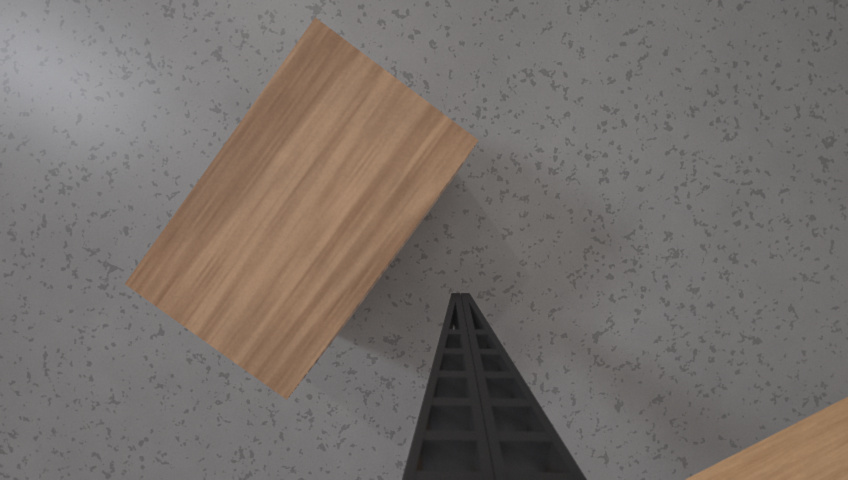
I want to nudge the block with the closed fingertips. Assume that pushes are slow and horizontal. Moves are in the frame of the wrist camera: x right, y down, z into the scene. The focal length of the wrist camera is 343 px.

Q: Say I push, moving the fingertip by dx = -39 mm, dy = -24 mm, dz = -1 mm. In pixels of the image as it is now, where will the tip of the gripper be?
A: [346, 235]

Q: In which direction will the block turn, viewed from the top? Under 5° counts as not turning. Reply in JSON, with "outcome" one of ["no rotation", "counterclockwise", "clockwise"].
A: {"outcome": "no rotation"}
